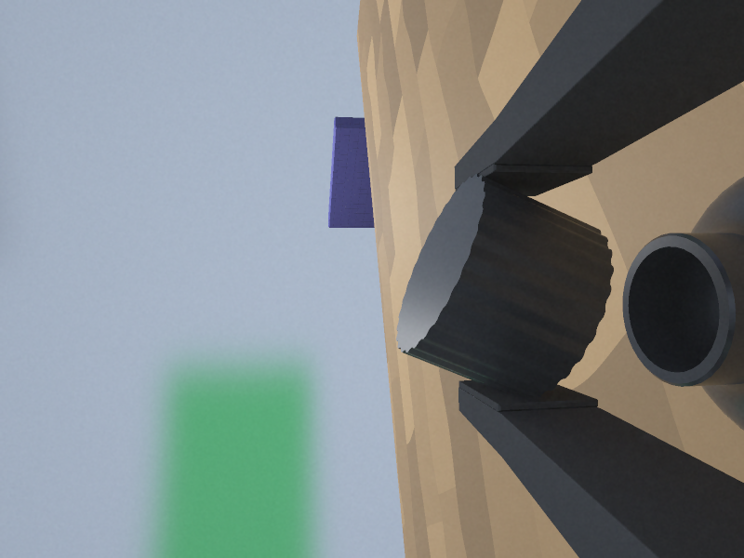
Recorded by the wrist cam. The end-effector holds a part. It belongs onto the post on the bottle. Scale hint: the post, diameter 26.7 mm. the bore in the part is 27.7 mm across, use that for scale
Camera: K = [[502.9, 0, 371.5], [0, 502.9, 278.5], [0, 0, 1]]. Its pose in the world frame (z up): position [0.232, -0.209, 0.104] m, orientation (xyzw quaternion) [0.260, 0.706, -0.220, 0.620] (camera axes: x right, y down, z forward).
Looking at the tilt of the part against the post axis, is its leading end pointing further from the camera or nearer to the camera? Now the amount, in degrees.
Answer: further, 2°

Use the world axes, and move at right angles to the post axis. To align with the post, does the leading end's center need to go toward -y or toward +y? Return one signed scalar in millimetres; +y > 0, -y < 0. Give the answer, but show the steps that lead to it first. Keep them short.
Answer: Move toward the bottom of the picture ≈ 0.1 mm, along [0.58, 0.81, 0.00]
Move further from the camera ≈ -0.4 mm, along [0.81, -0.58, 0.00]
y: 0.1 × 0.81 + -0.4 × -0.58 = 0.3 mm
Final answer: +0.3

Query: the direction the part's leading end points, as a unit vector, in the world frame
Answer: [0.26, 0.29, -0.92]

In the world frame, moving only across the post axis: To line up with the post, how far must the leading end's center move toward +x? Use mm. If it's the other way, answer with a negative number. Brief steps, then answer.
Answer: Move toward the bottom of the picture ≈ 0.1 mm, along [0.58, 0.81, 0.00]
Move further from the camera ≈ -0.4 mm, along [0.81, -0.58, 0.00]
x: 0.1 × 0.58 + -0.4 × 0.81 = -0.3 mm
Final answer: -0.3

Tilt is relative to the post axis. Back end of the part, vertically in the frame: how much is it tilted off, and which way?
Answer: 23°, up

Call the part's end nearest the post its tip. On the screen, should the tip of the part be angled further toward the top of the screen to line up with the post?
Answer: Yes

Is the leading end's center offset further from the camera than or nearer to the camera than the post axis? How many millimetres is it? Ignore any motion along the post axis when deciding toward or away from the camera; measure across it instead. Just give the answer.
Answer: further, 0.4 mm

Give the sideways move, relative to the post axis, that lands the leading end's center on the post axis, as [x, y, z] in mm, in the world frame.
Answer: [-0.3, 0.4, 0.0]

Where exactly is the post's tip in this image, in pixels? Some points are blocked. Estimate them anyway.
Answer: [668, 309]

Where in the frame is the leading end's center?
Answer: [548, 310]

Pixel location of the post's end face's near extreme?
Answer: [729, 307]

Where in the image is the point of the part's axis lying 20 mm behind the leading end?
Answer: [442, 265]

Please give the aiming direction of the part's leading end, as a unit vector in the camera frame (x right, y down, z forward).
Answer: [0.92, 0.38, 0.13]

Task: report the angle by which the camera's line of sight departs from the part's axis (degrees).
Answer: 63°

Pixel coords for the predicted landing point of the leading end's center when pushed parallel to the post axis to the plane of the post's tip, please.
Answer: [666, 308]
